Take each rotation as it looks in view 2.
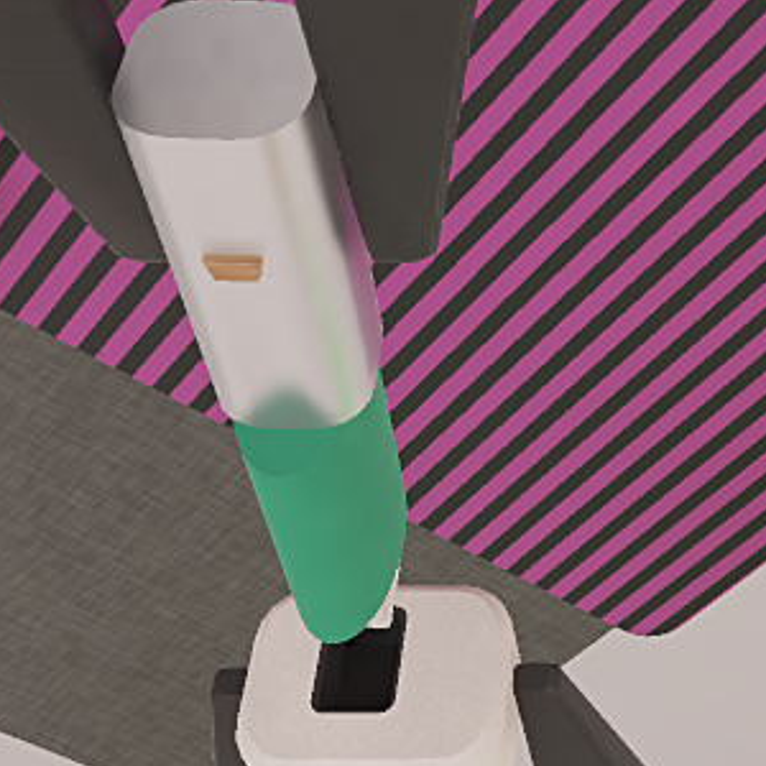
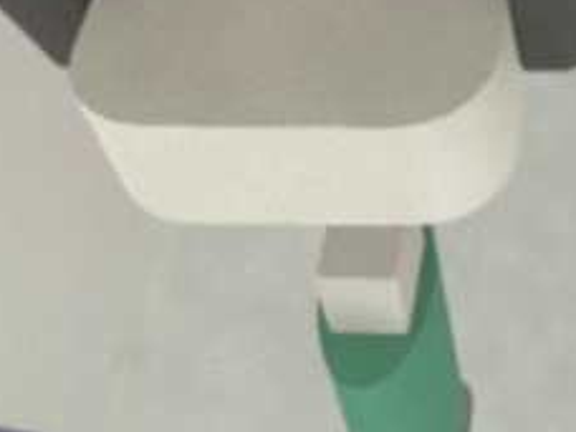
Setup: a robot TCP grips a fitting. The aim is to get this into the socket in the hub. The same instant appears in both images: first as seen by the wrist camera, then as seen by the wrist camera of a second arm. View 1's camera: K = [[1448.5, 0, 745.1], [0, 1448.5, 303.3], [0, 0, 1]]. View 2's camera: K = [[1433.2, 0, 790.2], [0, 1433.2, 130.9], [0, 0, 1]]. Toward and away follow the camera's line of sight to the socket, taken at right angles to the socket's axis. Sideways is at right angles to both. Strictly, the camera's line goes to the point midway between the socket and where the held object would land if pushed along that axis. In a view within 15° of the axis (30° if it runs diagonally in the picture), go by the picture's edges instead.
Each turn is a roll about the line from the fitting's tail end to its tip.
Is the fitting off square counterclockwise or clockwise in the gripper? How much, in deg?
0 degrees
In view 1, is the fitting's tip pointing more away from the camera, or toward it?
Away
